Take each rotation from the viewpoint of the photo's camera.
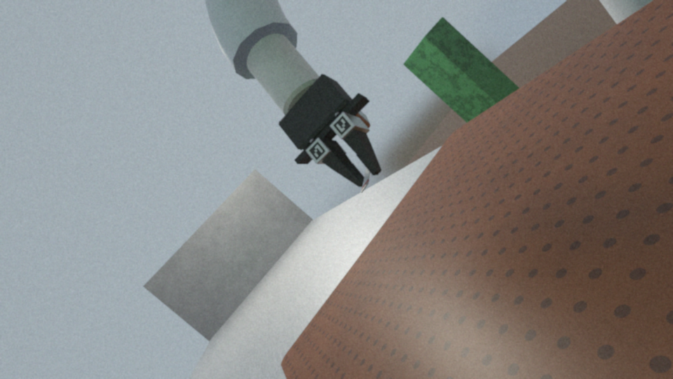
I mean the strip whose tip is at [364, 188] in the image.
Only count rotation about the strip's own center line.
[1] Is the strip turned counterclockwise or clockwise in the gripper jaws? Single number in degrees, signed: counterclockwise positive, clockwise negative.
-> 13.5
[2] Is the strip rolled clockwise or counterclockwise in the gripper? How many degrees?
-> counterclockwise, 13.5 deg
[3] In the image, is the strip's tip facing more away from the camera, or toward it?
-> toward
